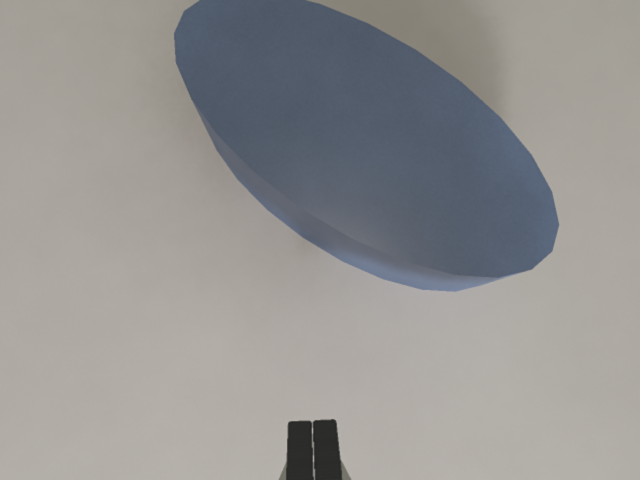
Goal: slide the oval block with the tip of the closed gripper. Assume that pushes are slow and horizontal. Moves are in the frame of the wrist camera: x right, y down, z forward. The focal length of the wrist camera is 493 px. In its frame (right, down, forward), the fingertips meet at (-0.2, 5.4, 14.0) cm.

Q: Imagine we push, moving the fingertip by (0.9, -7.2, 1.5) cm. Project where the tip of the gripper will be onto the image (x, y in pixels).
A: (343, 182)

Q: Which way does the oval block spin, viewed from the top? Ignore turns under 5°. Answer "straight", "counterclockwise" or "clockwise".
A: straight

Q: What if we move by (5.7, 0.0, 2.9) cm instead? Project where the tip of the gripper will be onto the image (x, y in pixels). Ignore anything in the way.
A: (478, 396)

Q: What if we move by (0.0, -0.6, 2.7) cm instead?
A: (313, 383)

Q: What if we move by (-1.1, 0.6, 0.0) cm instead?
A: (273, 450)

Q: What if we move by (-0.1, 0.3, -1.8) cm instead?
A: (308, 467)
